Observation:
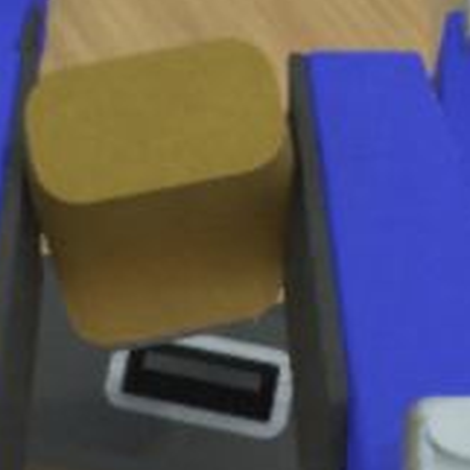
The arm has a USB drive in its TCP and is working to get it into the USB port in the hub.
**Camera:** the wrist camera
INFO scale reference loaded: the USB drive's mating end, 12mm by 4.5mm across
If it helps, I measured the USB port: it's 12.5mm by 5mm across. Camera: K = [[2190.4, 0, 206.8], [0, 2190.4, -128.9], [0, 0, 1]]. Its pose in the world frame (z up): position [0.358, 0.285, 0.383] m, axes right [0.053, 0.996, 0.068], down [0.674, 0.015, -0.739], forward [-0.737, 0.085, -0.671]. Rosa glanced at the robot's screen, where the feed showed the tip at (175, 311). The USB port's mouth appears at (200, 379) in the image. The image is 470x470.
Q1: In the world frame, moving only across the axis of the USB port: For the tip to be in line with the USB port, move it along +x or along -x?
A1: +x
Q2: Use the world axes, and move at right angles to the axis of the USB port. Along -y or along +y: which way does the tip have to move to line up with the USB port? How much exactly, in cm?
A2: +y, 0.22 cm
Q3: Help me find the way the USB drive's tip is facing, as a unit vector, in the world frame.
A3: [-0.39, 0.09, -0.91]
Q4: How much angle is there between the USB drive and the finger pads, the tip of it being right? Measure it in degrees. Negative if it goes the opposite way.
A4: 2
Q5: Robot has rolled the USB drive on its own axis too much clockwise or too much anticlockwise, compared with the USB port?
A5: anticlockwise
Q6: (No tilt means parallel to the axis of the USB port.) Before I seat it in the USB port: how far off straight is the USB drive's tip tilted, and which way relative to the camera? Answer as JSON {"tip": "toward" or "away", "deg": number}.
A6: {"tip": "away", "deg": 5}
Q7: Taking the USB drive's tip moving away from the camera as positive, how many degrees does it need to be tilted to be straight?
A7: -5°
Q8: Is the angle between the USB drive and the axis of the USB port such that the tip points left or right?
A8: Right
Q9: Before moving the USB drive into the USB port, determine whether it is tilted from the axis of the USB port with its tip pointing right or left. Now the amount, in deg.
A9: Right, 2°
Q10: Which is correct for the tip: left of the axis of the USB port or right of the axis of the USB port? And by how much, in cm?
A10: Left, 0.24 cm
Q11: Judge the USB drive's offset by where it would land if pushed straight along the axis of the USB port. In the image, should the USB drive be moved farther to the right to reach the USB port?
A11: Yes
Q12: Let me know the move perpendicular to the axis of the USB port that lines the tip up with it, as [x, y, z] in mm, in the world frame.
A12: [1.9, 2.2, -0.5]
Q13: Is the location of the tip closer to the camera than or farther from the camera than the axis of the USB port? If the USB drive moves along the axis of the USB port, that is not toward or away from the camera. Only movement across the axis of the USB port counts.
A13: Farther
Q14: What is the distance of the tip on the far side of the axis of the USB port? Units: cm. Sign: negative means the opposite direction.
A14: 0.18
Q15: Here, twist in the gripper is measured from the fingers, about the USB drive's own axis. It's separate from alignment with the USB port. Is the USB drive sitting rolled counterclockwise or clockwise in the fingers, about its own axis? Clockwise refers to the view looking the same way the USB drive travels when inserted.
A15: Counterclockwise
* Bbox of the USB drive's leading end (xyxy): [93, 268, 258, 355]
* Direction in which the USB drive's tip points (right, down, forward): [0.01, 0.41, 0.91]
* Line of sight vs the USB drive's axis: 13°
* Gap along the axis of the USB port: 1.17 cm
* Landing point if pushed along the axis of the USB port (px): (173, 355)
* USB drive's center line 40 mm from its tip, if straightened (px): (188, 111)
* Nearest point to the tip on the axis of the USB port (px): (204, 336)
